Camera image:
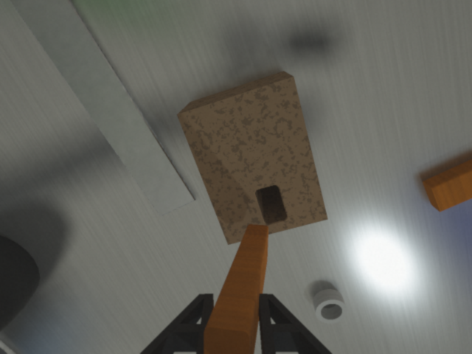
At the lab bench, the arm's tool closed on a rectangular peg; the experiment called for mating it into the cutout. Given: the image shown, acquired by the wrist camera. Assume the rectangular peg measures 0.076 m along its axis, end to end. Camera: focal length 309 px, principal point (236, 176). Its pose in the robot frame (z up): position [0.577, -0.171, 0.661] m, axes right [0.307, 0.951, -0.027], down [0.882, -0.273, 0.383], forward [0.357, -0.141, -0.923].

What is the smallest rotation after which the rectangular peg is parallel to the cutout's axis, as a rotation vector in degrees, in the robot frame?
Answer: [-3, 16, 0]
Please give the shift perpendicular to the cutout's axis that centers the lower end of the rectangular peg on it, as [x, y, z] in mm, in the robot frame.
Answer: [-11.0, 10.4, 0.0]
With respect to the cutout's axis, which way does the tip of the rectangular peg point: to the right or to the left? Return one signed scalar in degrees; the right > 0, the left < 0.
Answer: 5
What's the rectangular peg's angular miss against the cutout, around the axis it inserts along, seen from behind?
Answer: 18 degrees clockwise
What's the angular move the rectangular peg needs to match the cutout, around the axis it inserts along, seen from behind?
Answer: 18 degrees counterclockwise
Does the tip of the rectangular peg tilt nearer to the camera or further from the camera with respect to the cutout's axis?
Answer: further
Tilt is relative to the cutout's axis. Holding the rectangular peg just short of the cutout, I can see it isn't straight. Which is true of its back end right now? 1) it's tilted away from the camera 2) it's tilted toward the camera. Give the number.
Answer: 2
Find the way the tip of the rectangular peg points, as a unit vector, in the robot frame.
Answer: [0.28, 0.05, -0.96]
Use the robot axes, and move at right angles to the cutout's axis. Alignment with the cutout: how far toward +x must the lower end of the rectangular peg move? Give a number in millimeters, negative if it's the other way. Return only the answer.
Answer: -11.0
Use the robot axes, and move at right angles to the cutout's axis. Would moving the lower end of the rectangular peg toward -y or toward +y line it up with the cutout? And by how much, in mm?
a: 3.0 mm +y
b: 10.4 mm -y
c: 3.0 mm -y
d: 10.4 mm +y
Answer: d
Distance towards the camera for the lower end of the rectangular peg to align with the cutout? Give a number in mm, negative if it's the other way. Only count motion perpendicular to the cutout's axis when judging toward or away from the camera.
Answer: 12.7
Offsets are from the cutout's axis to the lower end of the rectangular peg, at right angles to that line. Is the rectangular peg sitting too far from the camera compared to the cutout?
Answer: Yes
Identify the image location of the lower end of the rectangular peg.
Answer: (257, 243)
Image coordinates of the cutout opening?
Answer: (271, 205)
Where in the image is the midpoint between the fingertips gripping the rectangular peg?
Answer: (236, 300)
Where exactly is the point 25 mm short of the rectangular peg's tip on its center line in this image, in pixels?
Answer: (251, 266)
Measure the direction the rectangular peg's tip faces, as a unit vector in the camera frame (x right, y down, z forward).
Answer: [0.16, -0.13, 0.98]
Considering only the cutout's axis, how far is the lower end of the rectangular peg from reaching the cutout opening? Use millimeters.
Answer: 10.9 mm
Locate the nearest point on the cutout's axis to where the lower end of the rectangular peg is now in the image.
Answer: (273, 217)
